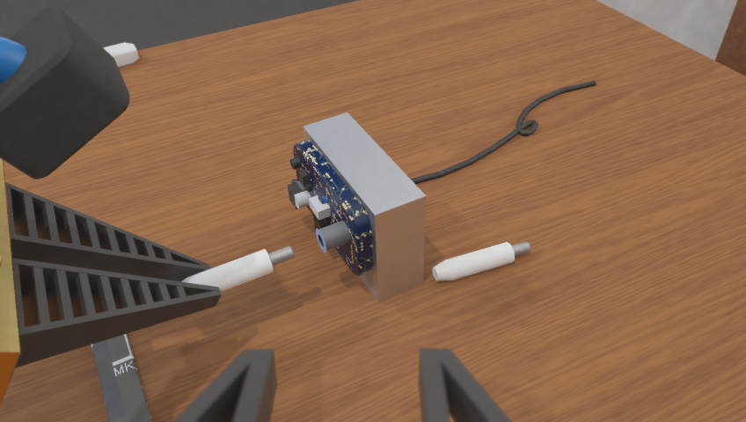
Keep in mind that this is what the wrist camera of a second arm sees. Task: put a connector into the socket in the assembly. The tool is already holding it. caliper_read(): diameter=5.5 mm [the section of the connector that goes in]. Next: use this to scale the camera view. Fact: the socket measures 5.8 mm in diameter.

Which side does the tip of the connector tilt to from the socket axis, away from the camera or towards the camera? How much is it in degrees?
0°
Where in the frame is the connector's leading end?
(293, 251)
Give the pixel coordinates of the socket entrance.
(321, 240)
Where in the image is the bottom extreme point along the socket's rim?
(323, 247)
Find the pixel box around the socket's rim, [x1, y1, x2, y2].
[318, 234, 323, 247]
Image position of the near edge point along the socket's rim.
(322, 240)
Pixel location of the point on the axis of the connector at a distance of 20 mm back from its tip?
(248, 268)
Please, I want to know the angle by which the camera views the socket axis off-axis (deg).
76
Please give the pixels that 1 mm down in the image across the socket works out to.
2.3
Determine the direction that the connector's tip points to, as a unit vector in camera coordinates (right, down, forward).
[0.89, -0.33, 0.32]
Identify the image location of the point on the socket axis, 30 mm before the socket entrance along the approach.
(255, 265)
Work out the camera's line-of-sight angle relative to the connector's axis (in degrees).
79
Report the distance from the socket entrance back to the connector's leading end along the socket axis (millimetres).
13
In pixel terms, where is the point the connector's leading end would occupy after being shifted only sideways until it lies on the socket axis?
(292, 251)
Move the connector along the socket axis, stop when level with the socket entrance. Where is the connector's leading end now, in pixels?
(321, 240)
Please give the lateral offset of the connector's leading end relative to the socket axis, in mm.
0
